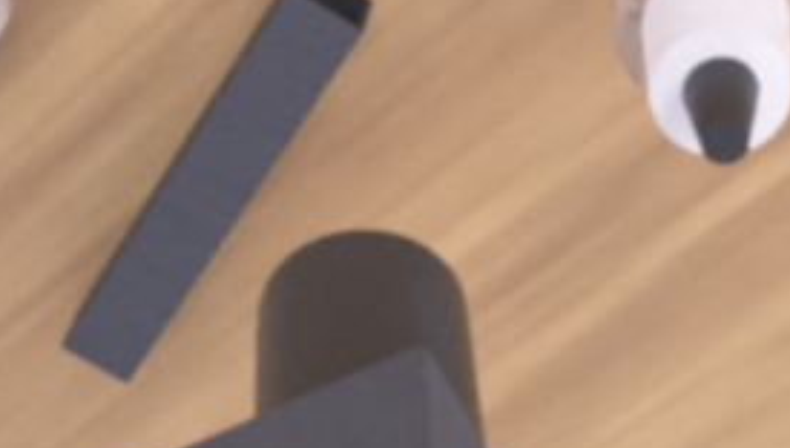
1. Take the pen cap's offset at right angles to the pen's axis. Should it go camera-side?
Yes.
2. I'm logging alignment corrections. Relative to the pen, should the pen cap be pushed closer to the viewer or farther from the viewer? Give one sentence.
It should be pushed closer to the viewer.
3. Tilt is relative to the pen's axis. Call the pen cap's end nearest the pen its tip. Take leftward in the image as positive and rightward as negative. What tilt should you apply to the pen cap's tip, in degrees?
-8°
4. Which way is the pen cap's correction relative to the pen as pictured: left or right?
Right
